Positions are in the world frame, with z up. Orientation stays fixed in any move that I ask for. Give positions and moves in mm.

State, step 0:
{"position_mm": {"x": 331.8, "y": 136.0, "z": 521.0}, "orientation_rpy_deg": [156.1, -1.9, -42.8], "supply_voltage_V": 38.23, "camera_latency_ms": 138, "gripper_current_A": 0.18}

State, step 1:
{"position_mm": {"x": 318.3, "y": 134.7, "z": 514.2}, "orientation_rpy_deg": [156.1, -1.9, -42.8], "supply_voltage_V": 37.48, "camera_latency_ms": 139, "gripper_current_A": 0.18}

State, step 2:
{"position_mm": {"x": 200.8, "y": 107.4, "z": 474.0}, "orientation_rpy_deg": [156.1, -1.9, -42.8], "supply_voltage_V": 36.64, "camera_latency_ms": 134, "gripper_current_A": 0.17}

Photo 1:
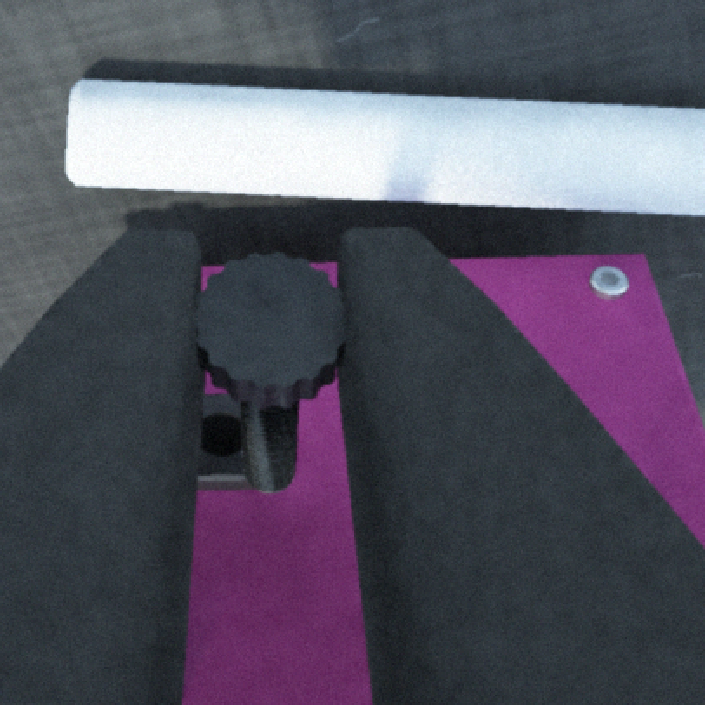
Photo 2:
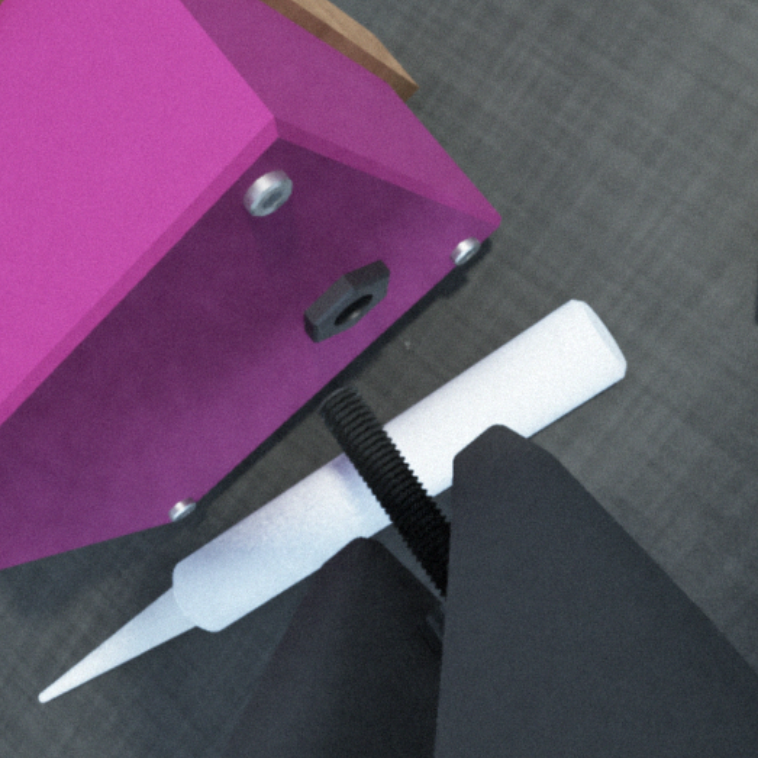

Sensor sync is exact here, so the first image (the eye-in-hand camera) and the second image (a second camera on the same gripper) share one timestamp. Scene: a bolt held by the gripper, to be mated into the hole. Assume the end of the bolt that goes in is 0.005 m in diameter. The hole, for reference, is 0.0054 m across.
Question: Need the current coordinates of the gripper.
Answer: {"x": 200.8, "y": 107.4, "z": 474.0}
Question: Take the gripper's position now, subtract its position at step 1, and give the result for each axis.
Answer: {"x": -117.5, "y": -27.3, "z": -40.2}
